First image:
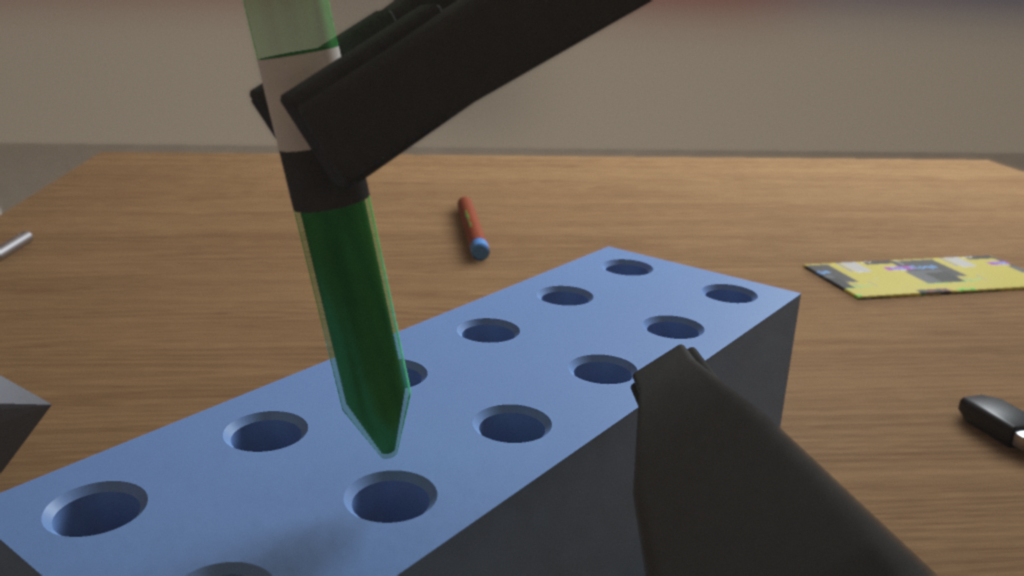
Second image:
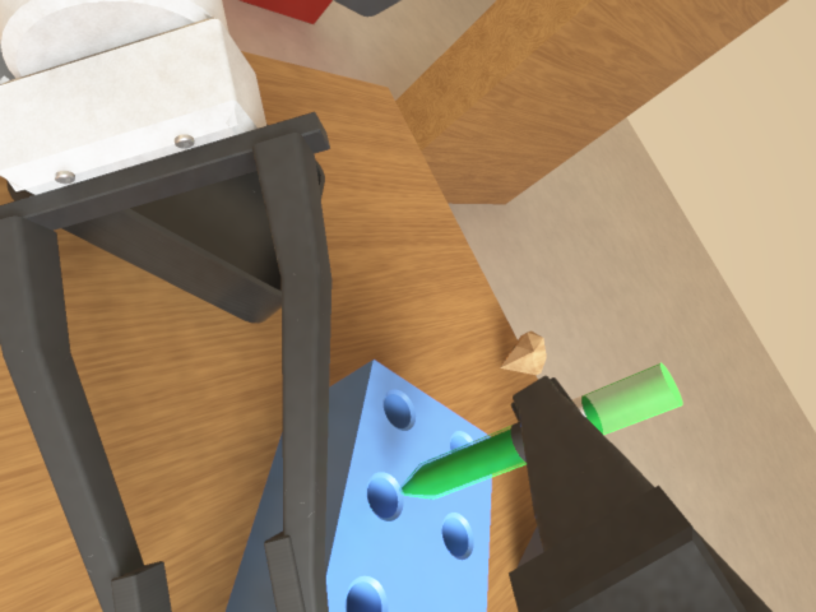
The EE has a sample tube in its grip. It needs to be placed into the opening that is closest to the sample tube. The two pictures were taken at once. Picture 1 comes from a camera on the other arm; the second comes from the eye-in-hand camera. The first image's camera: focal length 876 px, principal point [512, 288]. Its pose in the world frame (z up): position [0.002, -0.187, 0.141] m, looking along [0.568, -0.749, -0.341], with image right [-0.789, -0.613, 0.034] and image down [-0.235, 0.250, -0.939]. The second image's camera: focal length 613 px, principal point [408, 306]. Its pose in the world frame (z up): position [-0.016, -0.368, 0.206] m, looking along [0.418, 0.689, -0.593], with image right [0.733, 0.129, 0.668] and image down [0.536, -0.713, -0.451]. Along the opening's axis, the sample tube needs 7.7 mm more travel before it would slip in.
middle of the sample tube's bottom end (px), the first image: [388, 454]
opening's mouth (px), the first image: [390, 495]
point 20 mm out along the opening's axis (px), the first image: [389, 388]
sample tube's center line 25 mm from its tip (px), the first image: [357, 316]
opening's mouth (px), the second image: [385, 496]
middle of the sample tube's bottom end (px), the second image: [402, 490]
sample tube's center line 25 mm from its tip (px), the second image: [467, 464]
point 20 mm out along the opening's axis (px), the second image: [428, 478]
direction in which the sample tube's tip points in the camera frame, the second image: [-0.78, 0.44, 0.45]
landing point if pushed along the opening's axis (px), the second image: [386, 497]
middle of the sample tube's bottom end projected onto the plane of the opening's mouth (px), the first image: [389, 493]

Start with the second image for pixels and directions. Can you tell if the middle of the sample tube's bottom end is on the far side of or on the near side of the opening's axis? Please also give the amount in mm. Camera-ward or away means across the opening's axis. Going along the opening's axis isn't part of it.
0.3 mm to the far side

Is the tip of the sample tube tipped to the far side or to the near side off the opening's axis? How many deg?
11° to the near side
